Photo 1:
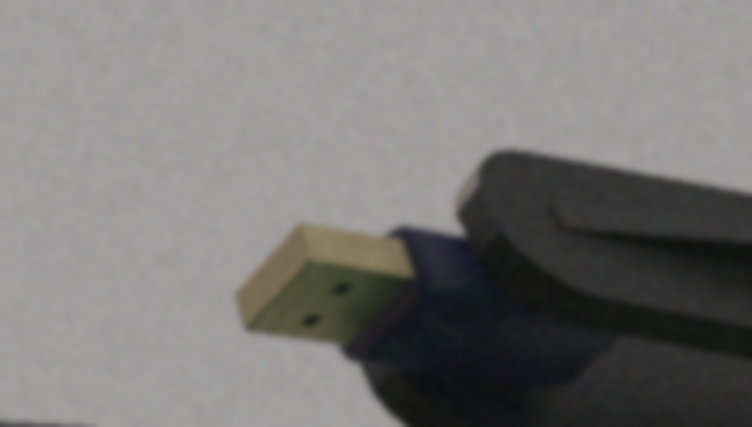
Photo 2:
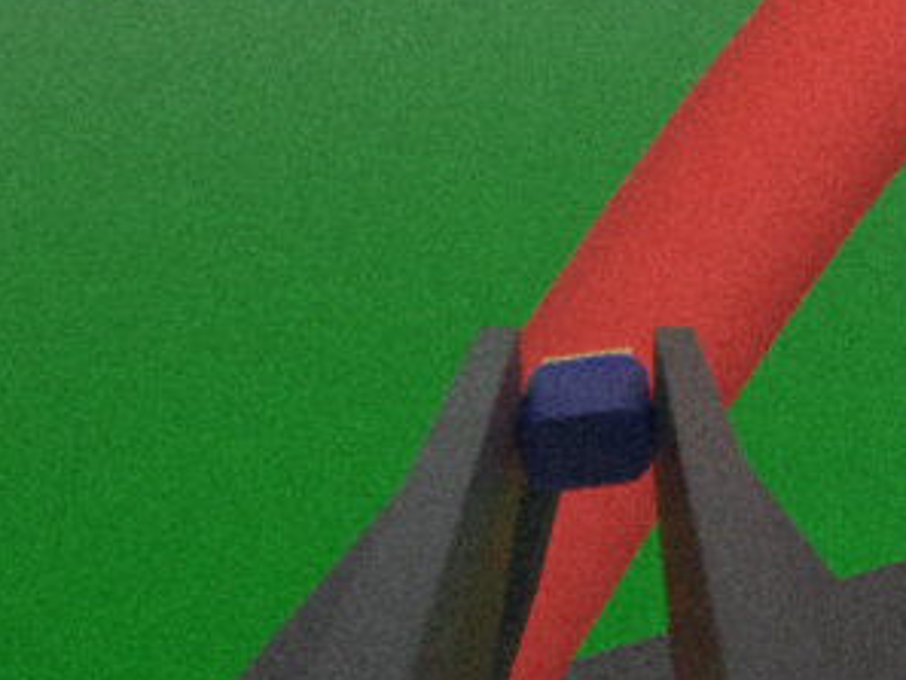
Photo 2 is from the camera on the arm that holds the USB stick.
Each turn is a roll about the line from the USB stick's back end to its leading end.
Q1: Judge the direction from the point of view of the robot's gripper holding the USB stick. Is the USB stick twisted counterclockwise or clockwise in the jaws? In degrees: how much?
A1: 8° counterclockwise
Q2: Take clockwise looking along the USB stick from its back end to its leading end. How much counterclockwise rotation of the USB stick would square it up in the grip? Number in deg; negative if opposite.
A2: -8
